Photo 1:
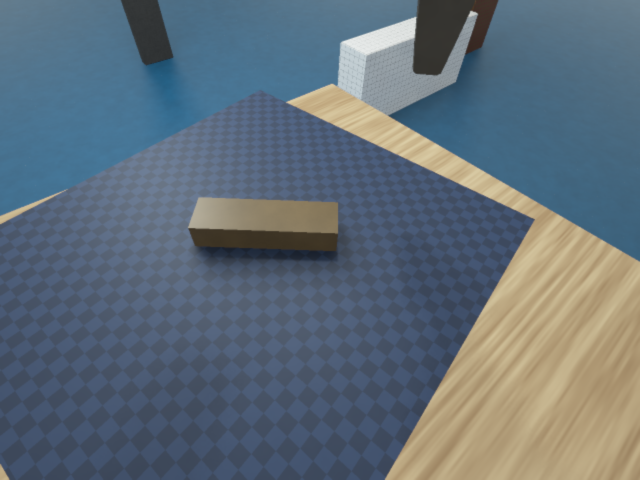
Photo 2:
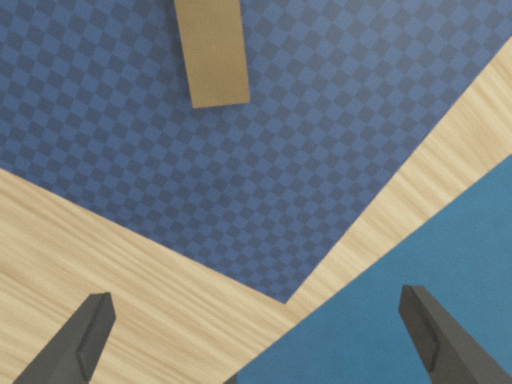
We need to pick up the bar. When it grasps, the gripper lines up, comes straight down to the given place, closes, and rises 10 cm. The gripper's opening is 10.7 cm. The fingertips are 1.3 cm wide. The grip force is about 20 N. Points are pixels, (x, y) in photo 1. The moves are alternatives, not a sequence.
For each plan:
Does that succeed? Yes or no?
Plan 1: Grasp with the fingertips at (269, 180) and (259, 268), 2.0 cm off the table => Yes
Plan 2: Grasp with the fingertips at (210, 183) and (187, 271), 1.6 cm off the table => Yes
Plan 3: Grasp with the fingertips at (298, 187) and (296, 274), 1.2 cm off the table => Yes
